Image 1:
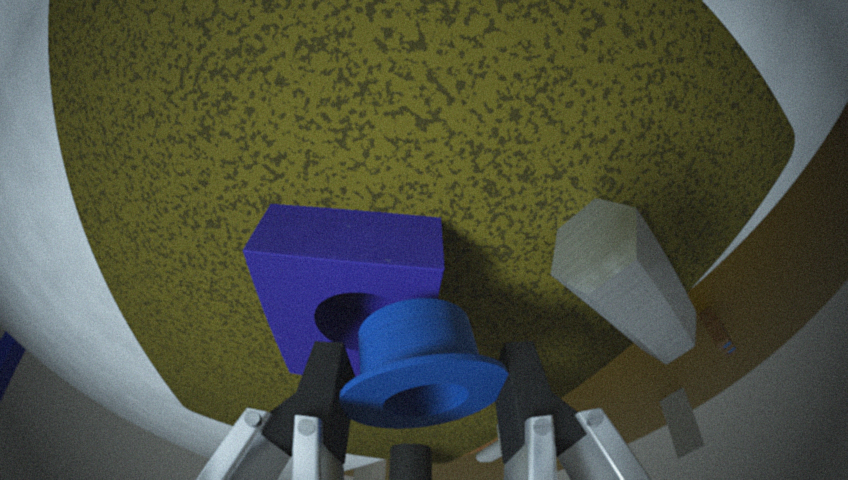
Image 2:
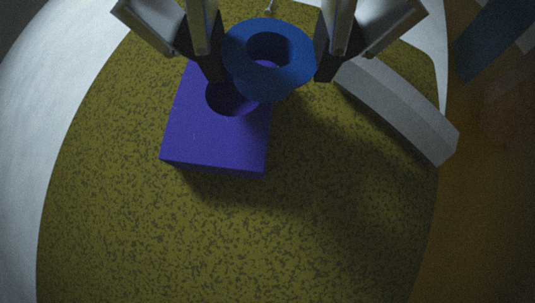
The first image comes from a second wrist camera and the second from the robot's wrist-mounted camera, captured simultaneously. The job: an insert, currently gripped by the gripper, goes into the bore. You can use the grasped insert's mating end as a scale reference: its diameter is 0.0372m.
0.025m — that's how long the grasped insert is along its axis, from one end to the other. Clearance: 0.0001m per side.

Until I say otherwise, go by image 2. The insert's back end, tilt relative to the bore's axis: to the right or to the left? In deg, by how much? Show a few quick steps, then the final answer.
Leading end at (264, 76)
20 mm back along its center line: (269, 54)
If it were straight, that would be at (263, 53)
The difference has a component of 5.9 px to the right
At about 1.93 px/mm, that's 5.9 / 1.93 = 3.1 mm
Its back end leans asin(3.1 / 20) = 9° that way, so its leading end points to the left
So: 9° right

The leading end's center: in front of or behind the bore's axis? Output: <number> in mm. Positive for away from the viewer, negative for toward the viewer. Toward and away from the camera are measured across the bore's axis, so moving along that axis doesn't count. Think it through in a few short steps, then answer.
Image 2: leading end at (264, 76), bore at (234, 89)
Image 1: leading end at (414, 334), bore at (364, 326)
Let g be the gap along the axis, d the offset away from image 2's camera, and s the offset to the right in image 2
s ≈ 18.9 mm
In image 2 it looks 3.6 mm out along the axis: 0.56 g + 0.82 d - 0.11 s = 3.6
In image 1 it looks 0.2 mm out along the axis: 0.82 g - 0.53 d - 0.2 s = 0.2
Solving: g = 6.5 mm, d = 2.5 mm
So: 2.5
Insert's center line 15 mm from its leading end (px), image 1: (421, 373)
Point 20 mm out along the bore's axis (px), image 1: (357, 375)
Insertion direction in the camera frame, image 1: [0.00, -0.64, 0.77]
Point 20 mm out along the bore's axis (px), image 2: (229, 69)
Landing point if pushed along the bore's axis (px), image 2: (264, 82)
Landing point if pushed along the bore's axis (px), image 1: (414, 318)

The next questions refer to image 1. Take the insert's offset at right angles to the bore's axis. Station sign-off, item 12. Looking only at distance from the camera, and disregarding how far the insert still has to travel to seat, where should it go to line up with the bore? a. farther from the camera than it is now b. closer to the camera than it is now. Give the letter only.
a

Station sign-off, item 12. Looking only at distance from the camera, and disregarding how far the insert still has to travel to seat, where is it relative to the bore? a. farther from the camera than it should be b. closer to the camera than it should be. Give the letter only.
b
